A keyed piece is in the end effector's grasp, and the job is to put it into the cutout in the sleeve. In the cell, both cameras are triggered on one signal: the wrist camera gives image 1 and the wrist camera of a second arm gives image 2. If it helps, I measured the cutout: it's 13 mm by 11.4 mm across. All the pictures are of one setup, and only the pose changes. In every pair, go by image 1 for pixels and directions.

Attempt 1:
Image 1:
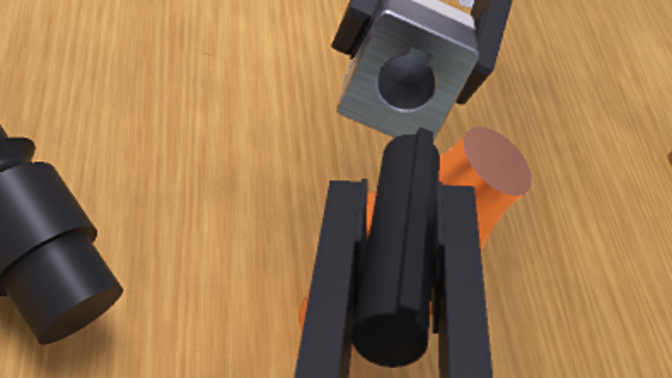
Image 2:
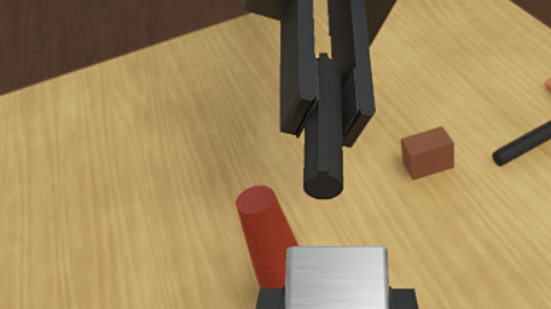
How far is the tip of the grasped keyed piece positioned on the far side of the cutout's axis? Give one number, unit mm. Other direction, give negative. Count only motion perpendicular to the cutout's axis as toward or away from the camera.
5
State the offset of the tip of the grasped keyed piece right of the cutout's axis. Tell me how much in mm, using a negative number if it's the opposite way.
2
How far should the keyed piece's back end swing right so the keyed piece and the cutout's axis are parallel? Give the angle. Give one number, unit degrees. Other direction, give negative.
2
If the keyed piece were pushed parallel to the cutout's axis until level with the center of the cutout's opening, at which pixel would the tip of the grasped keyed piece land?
x=414, y=105
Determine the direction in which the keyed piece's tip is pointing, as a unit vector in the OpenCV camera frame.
[0.08, -0.51, 0.86]

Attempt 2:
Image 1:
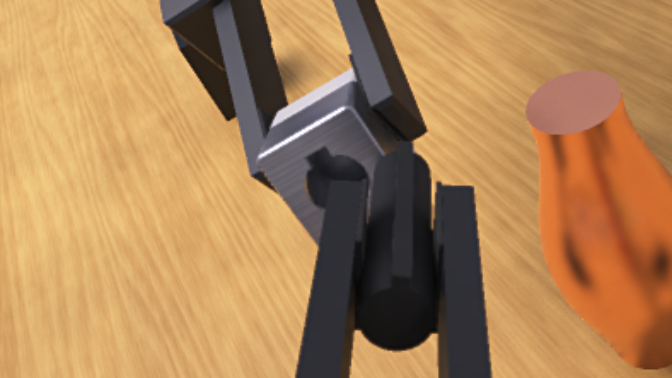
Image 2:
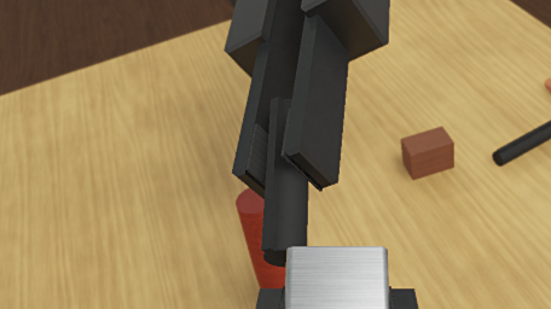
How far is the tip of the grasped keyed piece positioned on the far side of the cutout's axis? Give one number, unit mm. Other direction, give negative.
-5
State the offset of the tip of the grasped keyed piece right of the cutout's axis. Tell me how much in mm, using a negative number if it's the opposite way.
11
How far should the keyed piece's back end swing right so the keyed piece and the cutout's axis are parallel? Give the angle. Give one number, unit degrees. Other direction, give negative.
0
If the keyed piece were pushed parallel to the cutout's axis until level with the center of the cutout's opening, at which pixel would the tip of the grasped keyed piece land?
x=402, y=166
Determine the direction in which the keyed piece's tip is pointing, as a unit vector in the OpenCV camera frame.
[0.03, -0.36, 0.93]

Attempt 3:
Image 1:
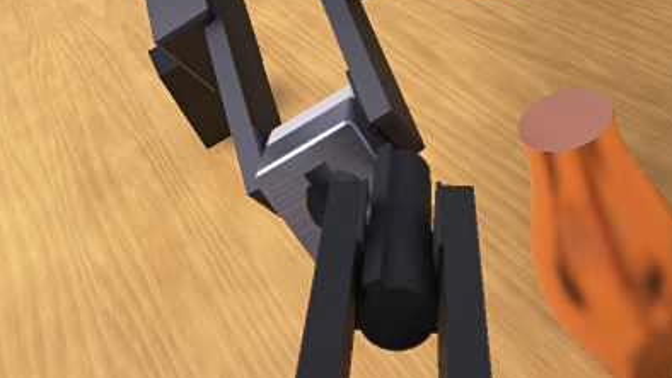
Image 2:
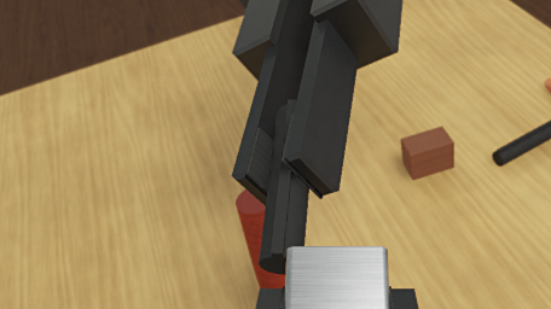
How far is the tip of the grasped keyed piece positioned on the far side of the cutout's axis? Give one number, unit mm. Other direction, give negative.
-6
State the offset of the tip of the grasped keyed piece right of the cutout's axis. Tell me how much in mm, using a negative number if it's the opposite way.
11
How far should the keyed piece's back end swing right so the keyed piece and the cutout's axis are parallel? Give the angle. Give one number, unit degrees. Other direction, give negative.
2
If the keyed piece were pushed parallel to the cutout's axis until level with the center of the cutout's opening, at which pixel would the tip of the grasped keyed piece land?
x=402, y=172
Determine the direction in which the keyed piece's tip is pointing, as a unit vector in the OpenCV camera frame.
[0.03, -0.36, 0.93]

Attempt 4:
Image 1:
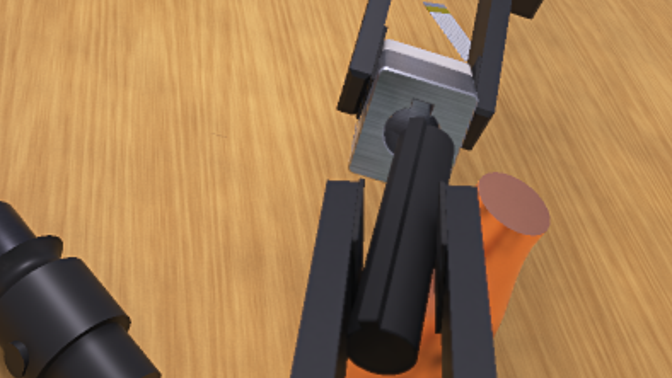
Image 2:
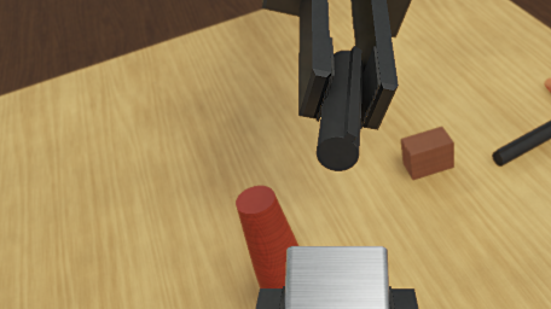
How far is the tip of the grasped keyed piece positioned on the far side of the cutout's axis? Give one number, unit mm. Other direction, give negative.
-7
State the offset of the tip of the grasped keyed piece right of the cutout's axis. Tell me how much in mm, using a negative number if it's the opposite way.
3
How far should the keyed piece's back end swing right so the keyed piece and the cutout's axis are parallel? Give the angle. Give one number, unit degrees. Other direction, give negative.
9
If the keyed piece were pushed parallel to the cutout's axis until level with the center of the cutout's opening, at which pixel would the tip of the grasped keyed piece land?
x=423, y=100
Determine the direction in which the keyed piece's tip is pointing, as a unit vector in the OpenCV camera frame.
[0.17, -0.60, 0.78]
